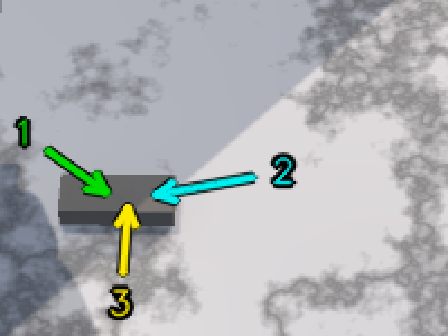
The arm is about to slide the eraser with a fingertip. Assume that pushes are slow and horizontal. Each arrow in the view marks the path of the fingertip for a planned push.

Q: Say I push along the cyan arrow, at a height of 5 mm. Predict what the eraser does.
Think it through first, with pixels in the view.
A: The push goes from (252, 177) to (156, 194).
In the view, it goes mostly left.
The center of mass is at (117, 200).
The push's line passes through the center of mass.
Pushing left, through the center of mass, slides it with almost no turn.
Answer: It slides along with almost no turn.
